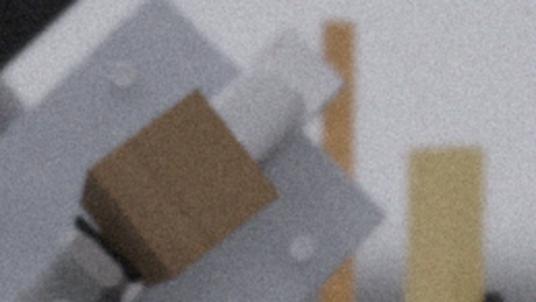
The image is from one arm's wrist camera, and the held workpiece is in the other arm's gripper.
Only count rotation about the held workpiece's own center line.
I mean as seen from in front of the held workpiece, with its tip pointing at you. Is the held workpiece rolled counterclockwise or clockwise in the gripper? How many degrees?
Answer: clockwise, 8 deg
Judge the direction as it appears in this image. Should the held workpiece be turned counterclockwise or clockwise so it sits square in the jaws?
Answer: counterclockwise
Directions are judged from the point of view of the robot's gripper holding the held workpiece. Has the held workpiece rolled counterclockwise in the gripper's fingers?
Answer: yes
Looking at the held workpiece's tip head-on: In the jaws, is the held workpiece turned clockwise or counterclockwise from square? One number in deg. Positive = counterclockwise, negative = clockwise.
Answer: -8
